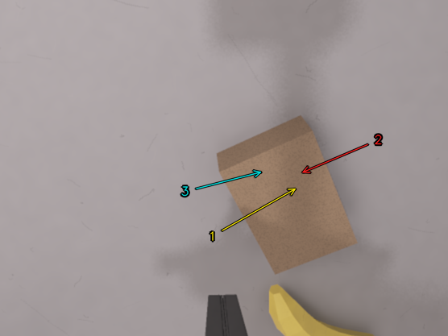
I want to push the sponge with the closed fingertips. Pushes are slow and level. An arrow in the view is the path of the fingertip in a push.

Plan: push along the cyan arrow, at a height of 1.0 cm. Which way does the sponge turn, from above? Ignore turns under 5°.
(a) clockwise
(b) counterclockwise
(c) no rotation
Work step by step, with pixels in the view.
The push goes from (196, 188) to (260, 172).
In the view, it goes mostly right.
The center of mass is at (287, 198).
The push's line passes above the center of mass.
Pushing right, above the center of mass, turns it clockwise.
Answer: a
